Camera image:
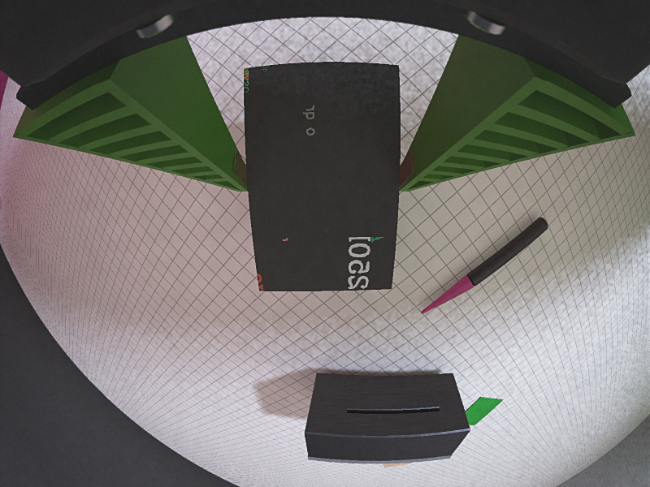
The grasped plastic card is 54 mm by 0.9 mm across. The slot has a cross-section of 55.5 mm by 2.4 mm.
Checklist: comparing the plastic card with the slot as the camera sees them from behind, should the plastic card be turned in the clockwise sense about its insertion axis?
Yes
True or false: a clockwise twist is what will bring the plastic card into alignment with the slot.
True
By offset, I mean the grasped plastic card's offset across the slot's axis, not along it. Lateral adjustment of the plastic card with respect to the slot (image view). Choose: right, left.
Right
